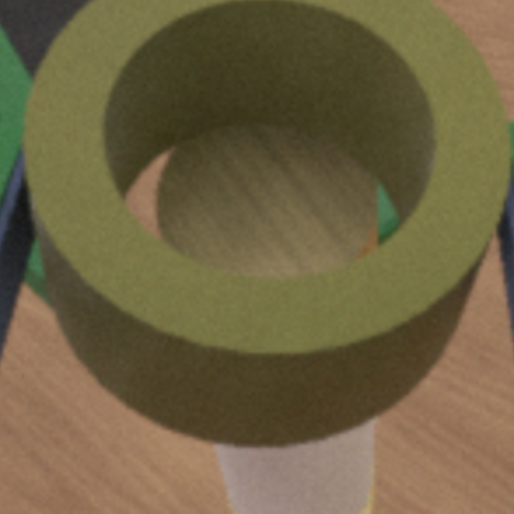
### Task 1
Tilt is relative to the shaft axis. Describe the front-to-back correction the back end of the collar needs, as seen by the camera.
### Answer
Leaning toward the camera

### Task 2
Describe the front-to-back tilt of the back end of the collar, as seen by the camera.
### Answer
Leaning away from the camera

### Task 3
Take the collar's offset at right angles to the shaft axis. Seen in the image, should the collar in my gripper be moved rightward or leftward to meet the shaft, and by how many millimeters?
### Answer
Rightward, 1.2 mm

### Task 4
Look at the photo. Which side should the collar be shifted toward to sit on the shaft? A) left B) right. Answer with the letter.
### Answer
B

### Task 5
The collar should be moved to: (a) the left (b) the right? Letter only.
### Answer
b

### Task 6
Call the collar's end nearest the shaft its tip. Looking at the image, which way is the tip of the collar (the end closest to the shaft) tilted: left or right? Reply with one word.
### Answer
left

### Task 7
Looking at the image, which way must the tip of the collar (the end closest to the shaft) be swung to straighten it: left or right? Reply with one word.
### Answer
right

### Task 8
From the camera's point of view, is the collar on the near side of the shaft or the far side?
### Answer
The near side.
